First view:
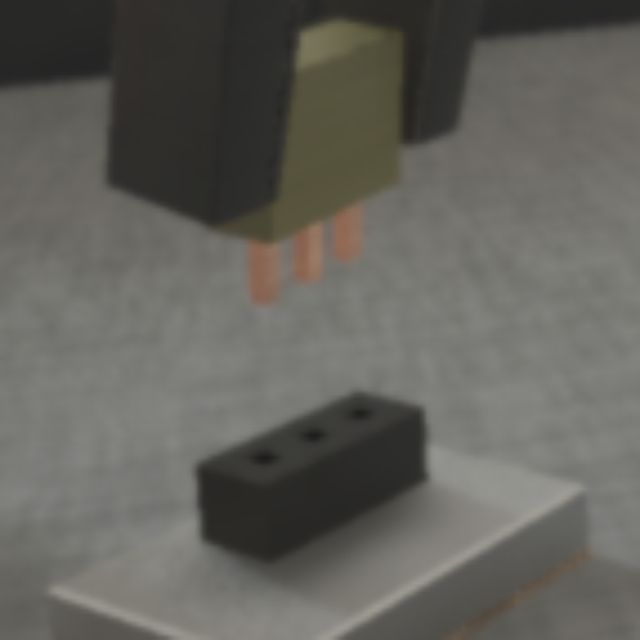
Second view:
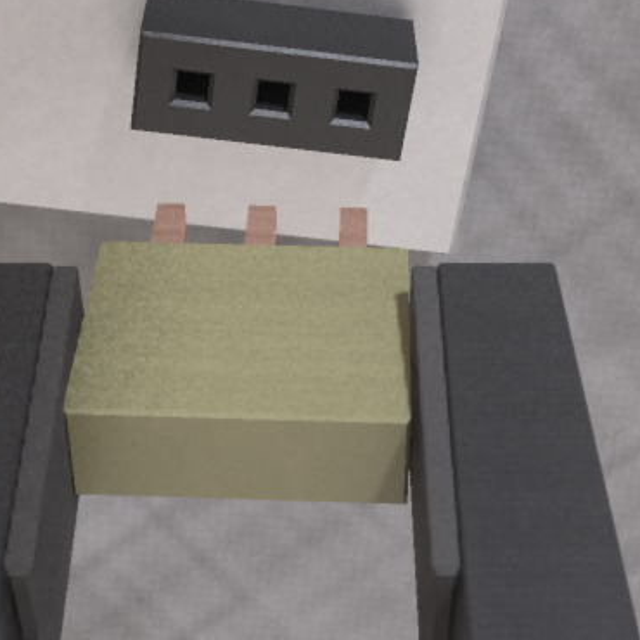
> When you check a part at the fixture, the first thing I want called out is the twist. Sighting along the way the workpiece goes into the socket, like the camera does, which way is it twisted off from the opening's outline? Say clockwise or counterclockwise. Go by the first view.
counterclockwise
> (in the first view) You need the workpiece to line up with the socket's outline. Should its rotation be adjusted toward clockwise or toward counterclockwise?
It should be adjusted toward clockwise.
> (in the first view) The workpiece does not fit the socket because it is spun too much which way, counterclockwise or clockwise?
counterclockwise
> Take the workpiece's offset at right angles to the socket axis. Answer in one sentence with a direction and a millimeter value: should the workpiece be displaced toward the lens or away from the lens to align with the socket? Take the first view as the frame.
It should be displaced 1 mm away from the lens.
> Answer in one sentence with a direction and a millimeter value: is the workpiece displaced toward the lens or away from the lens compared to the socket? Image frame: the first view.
It is displaced 1 mm toward the lens.
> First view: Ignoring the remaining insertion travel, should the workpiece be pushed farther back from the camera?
Yes.
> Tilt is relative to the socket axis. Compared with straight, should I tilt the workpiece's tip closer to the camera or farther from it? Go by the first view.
Closer to the camera.
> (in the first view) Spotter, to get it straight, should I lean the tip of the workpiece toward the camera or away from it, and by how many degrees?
Toward the camera, 5°
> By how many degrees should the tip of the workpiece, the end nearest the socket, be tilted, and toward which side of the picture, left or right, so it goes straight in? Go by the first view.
3° to the right
